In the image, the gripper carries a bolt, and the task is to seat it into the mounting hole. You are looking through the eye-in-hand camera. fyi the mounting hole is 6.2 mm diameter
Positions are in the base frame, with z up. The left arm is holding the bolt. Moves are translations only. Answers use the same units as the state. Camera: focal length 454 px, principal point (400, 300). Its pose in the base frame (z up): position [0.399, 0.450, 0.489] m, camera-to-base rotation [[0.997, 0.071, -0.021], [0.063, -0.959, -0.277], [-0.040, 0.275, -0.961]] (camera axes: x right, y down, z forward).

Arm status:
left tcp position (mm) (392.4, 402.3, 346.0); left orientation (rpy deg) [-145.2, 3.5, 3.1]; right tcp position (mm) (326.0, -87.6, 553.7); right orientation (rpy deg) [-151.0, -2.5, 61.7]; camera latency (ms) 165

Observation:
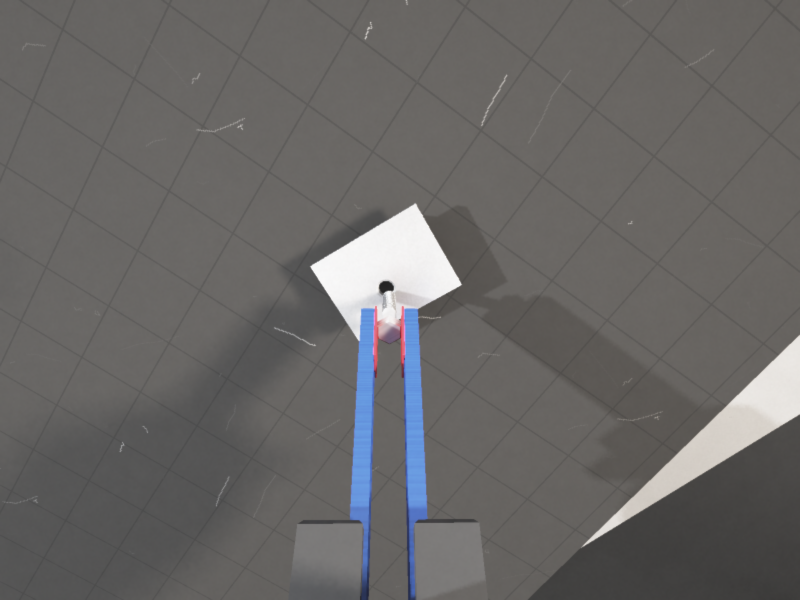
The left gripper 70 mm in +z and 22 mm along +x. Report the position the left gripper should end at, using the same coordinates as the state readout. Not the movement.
(414.4, 402.3, 416.0)

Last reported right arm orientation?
[-151.0, -2.5, 61.7]

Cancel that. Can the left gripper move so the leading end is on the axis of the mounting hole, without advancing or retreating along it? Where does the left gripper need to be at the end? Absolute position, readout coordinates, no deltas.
(390.8, 404.6, 346.0)
